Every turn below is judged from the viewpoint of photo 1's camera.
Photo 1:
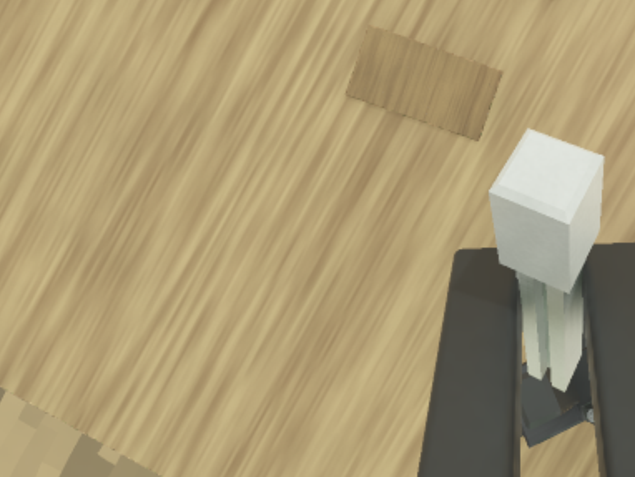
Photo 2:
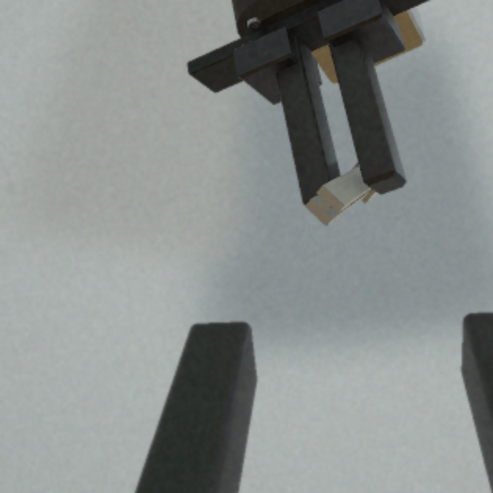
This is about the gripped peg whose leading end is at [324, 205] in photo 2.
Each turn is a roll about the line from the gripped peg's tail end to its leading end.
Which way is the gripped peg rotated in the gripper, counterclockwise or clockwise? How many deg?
clockwise, 28°
